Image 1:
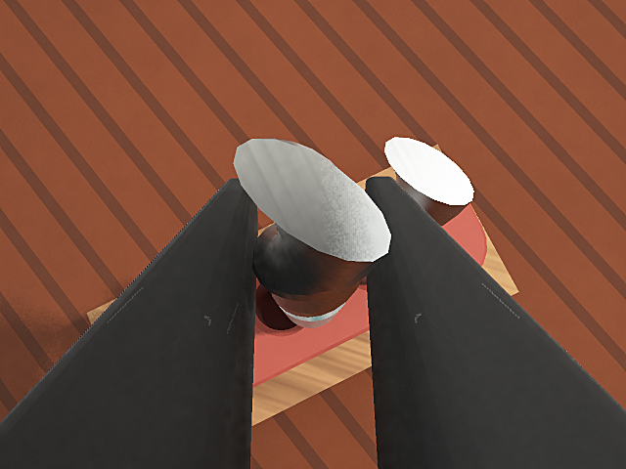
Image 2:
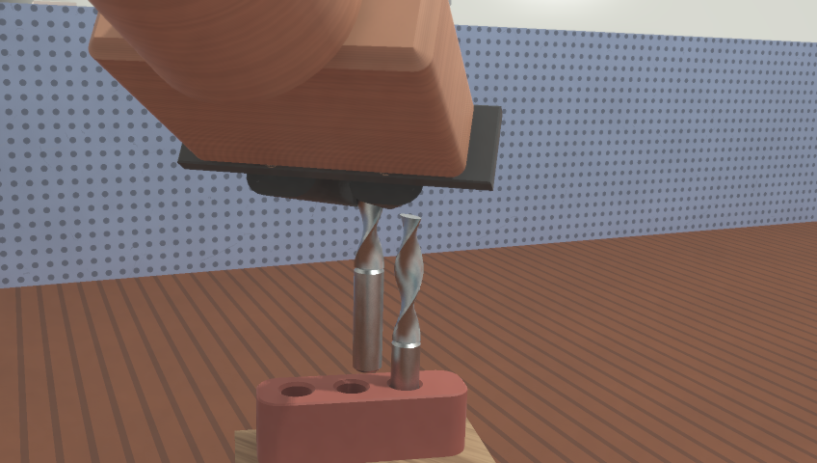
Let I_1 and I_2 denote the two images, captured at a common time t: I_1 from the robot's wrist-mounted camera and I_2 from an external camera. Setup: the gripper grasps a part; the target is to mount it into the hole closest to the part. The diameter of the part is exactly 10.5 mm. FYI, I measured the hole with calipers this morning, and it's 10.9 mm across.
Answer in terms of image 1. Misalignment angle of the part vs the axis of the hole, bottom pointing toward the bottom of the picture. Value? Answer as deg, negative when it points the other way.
-1
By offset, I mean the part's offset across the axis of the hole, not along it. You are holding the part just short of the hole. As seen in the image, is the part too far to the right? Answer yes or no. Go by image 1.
Yes
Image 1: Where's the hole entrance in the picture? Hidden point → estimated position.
(281, 301)
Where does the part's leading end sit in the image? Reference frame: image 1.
(310, 299)
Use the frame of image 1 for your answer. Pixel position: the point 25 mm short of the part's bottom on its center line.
(311, 287)
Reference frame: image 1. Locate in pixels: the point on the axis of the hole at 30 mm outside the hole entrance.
(272, 286)
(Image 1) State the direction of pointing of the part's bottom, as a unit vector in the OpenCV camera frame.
[0.01, 0.17, 0.99]
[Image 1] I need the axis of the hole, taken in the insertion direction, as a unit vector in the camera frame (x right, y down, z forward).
[0.01, 0.18, 0.98]
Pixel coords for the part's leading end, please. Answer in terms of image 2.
(367, 368)
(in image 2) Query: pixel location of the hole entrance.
(351, 386)
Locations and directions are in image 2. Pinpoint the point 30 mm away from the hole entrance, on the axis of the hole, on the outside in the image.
(353, 306)
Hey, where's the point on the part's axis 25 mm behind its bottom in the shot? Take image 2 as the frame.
(368, 301)
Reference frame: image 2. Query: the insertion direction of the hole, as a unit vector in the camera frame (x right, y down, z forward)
[-0.03, 0.98, 0.22]
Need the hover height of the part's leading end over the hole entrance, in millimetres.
8 mm
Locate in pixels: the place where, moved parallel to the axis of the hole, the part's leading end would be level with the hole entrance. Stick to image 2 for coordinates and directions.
(366, 388)
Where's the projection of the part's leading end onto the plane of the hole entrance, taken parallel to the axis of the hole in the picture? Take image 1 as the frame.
(310, 302)
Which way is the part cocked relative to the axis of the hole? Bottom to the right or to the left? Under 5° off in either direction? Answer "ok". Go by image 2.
ok
